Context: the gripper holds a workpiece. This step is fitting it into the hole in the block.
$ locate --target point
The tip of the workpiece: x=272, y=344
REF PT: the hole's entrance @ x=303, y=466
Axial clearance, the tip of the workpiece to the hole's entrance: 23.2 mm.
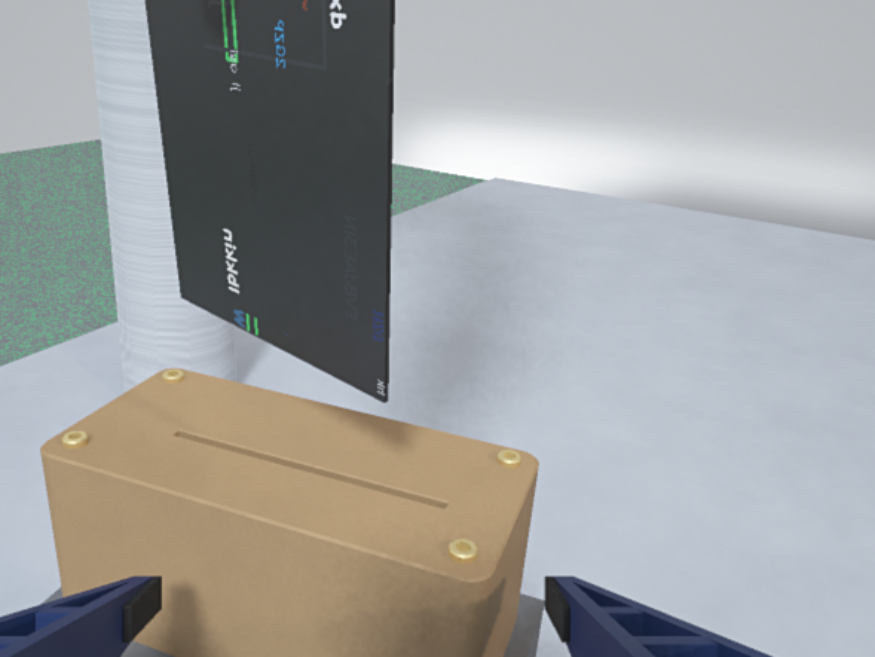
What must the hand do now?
Tilt the workpiece's back end 2° to the right and 4° away from the viewer, pivoting on its leading end. Roll it 21° anticlockwise, as seen from its back end. Move the workpiece 5.2 mm to the right and 2.7 mm toward the viewer. Then push it straight in.
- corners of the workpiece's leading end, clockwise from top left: x=185, y=300, x=189, y=299, x=381, y=398, x=377, y=400
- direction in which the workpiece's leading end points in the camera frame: [-0.03, 0.88, 0.47]
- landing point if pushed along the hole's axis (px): x=274, y=459
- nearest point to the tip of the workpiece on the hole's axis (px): x=303, y=350
